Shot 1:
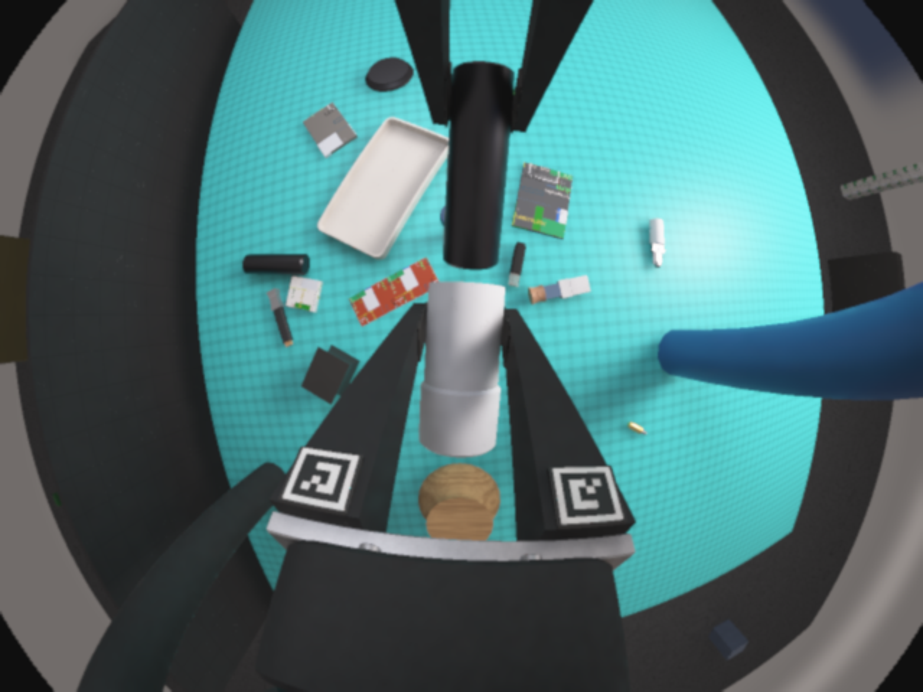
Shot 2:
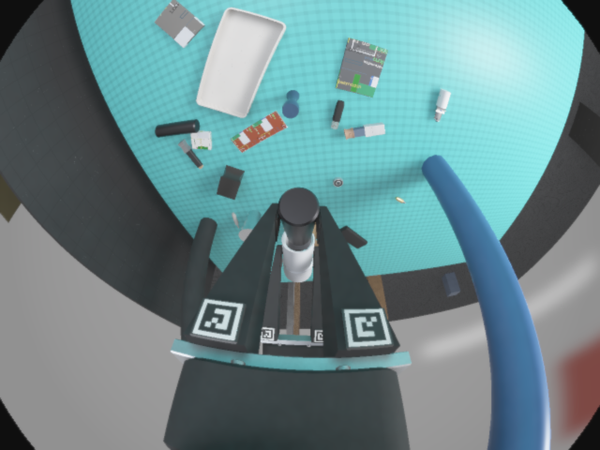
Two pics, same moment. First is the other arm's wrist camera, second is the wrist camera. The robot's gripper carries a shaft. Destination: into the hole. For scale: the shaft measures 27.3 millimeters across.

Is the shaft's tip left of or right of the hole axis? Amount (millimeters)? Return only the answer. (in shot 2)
1 mm right
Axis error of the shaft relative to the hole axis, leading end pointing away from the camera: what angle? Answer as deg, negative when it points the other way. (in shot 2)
25
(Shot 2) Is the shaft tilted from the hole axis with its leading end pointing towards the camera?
No
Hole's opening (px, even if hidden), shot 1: (466, 285)
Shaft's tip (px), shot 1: (470, 262)
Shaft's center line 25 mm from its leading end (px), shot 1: (473, 212)
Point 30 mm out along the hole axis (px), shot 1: (470, 226)
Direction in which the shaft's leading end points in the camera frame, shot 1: [-0.06, 0.85, 0.53]
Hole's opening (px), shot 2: (298, 238)
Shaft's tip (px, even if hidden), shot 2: (299, 233)
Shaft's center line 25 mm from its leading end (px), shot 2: (299, 228)
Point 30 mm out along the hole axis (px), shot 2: (298, 222)
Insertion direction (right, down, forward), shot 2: [-0.02, 0.59, 0.81]
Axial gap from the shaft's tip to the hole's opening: 11 mm
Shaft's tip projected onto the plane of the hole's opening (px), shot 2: (299, 239)
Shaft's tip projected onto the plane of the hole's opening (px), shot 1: (468, 285)
